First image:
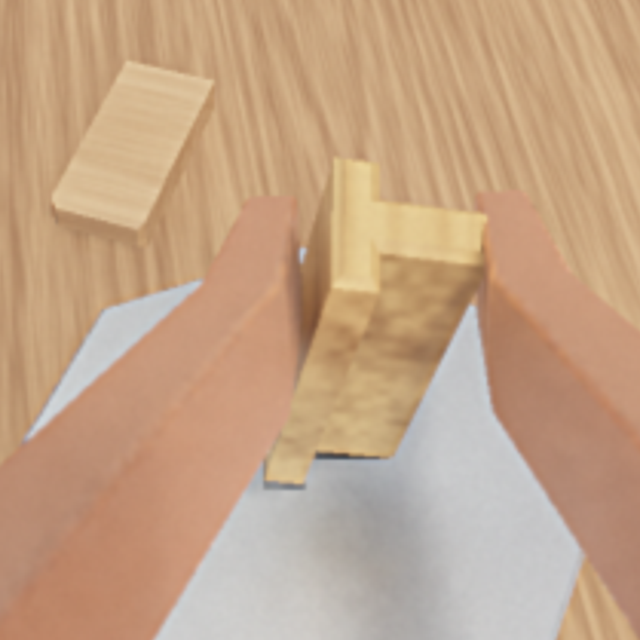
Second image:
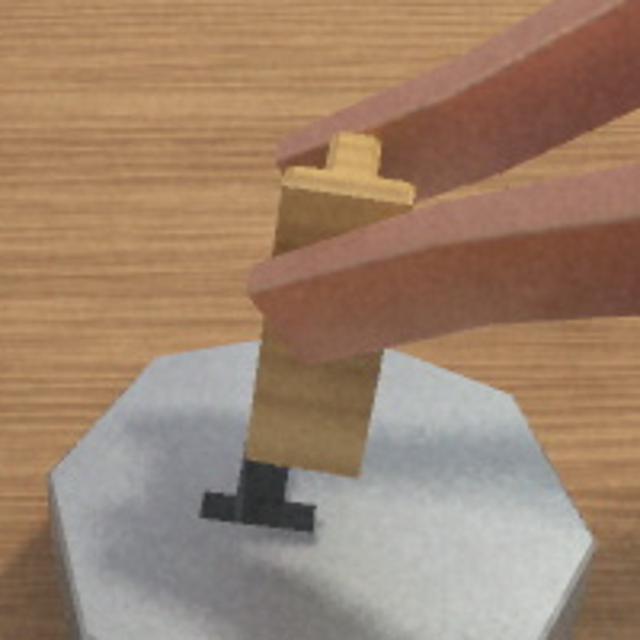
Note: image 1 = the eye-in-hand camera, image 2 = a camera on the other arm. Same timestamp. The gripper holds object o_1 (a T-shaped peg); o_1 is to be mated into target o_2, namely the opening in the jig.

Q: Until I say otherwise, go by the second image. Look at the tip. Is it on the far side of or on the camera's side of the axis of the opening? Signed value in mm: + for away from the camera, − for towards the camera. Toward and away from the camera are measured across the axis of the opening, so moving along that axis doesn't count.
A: -0.5
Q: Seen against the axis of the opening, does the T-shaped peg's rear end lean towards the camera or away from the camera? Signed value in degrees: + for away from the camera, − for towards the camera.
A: 8
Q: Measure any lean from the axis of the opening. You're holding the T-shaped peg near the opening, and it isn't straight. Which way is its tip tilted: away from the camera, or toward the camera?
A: toward
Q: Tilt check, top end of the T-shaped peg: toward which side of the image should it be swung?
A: Left
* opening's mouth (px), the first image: [326, 435]
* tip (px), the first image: [328, 432]
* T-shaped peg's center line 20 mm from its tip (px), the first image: [364, 344]
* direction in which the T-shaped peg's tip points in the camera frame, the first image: [-0.22, 0.54, 0.81]
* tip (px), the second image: [306, 439]
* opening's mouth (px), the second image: [262, 483]
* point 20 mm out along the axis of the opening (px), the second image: [267, 378]
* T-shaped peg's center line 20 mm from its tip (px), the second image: [327, 313]
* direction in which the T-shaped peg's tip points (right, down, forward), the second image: [-0.05, 0.82, 0.57]
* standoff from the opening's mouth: 9.7 mm
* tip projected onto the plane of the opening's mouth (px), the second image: [302, 488]
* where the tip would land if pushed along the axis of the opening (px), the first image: [325, 474]
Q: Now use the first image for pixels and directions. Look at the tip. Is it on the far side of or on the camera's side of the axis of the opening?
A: camera's side
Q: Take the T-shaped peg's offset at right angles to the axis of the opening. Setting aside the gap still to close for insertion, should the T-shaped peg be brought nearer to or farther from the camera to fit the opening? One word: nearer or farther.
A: farther
